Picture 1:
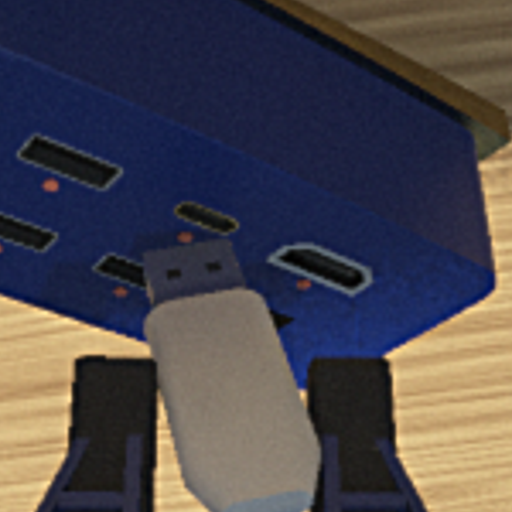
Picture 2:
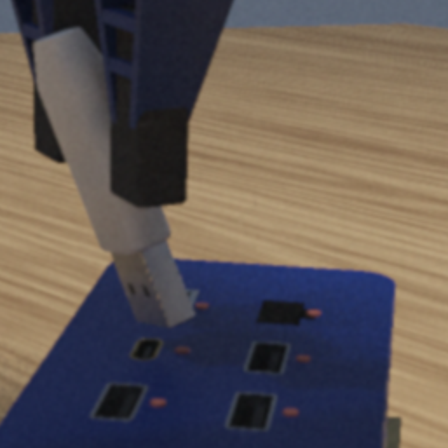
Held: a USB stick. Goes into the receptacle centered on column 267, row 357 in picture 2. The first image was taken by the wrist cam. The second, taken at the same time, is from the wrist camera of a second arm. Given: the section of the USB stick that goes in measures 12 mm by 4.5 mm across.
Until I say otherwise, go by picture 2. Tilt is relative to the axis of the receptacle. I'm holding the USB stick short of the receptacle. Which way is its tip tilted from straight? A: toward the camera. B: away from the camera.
A

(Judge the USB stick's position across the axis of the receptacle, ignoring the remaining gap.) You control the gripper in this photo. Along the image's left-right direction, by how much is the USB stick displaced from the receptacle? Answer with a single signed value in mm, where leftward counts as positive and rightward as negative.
+14.9 mm

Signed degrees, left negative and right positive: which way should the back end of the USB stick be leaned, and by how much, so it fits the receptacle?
+22°
